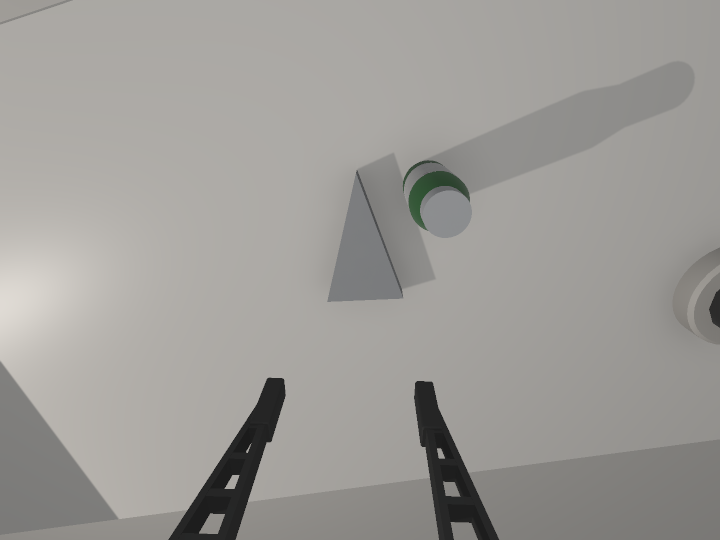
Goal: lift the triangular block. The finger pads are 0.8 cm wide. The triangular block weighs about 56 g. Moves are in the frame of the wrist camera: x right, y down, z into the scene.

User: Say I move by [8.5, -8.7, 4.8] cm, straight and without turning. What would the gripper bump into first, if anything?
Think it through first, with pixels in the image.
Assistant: Path of the gripper's tip: [349, 388] to [494, 218]
Height above the table: 16.2 cm to 8.1 cm
After 11.7 cm, a finger hits the bottle at [428, 223].
Answer: The bottle
